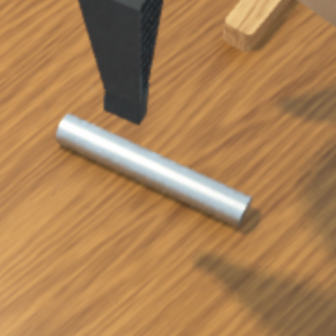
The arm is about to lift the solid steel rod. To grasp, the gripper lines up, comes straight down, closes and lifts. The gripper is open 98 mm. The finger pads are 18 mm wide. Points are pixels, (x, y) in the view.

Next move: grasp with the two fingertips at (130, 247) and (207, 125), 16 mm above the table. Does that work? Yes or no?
No
